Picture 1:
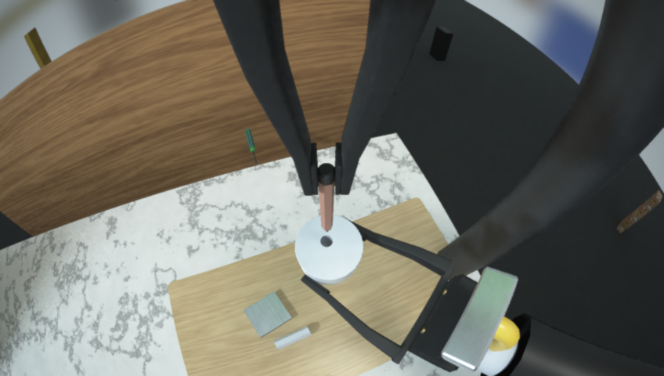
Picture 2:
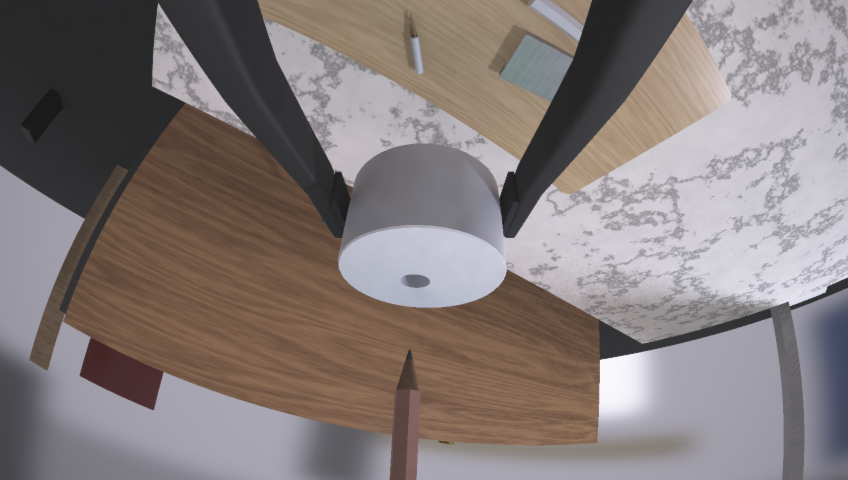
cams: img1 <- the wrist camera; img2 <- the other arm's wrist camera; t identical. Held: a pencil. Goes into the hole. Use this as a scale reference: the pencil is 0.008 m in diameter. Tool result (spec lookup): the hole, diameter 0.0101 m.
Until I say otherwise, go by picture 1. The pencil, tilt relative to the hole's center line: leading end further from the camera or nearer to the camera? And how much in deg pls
0°
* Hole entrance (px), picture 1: (326, 241)
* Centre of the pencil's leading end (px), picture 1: (327, 231)
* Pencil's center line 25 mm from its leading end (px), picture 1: (326, 219)
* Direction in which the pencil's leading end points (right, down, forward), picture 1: [-0.01, 0.45, 0.89]
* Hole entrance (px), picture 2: (415, 281)
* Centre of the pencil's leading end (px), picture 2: (409, 350)
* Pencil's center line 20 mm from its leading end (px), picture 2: (406, 414)
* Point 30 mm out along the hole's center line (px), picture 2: (409, 369)
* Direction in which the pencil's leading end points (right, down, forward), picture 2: [0.04, -0.84, 0.55]
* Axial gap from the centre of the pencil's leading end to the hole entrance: 24.0 mm
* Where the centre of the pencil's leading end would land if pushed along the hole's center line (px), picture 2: (414, 280)
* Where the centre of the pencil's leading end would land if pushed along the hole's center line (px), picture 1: (327, 241)
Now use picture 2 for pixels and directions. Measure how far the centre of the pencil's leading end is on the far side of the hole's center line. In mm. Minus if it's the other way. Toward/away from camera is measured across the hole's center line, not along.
-0.4
